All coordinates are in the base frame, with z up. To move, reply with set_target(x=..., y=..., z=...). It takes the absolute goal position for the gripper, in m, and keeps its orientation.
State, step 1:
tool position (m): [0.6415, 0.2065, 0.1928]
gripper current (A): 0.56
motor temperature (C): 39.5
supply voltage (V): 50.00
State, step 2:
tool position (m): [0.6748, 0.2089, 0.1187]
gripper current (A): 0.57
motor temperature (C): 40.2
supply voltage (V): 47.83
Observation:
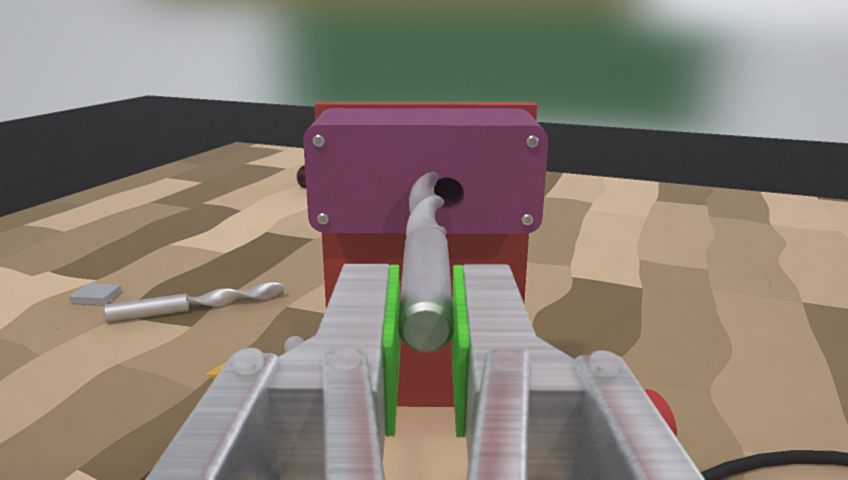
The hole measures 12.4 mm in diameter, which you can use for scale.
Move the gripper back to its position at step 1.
set_target(x=0.6415, y=0.2065, z=0.1928)
